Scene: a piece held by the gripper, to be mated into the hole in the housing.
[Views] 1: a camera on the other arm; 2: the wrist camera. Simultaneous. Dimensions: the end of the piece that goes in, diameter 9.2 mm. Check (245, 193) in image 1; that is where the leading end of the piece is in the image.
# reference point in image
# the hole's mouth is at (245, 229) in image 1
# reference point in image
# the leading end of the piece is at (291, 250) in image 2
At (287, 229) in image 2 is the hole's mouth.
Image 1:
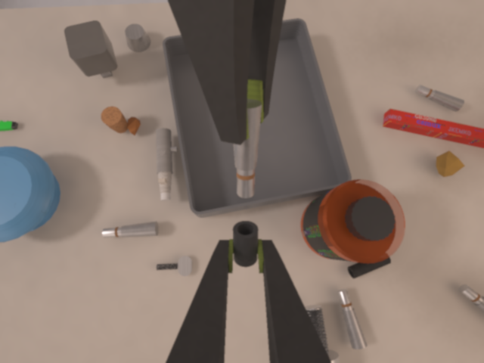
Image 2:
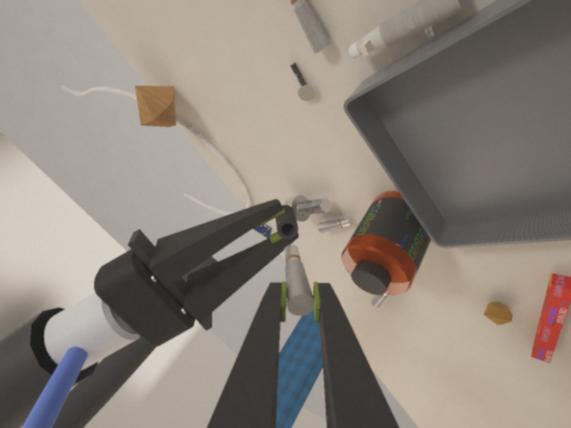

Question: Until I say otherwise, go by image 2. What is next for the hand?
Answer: It's lined up and straight, so guide it straight in.
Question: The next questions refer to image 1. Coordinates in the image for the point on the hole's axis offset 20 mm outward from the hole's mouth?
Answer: (245, 201)
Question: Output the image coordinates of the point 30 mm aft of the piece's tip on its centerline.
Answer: (245, 141)
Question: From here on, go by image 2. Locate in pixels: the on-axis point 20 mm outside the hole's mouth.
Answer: (290, 245)
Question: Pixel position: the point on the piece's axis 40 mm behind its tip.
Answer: (299, 293)
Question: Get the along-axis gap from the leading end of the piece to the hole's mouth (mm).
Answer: 25.5 mm
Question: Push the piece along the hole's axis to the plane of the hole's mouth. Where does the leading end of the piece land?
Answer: (287, 229)
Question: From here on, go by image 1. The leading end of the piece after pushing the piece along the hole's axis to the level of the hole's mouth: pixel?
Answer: (245, 229)
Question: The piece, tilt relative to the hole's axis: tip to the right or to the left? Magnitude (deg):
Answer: 0°
